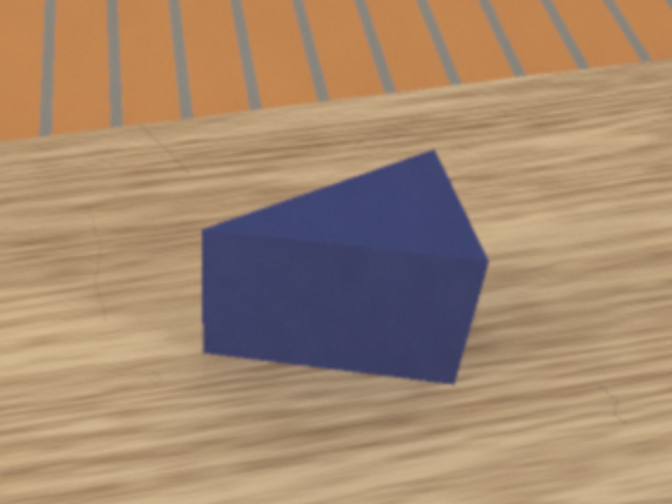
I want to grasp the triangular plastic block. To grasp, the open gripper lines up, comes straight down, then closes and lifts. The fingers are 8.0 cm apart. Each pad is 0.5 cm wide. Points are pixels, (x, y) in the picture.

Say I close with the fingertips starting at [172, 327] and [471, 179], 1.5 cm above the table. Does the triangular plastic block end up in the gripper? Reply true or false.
true
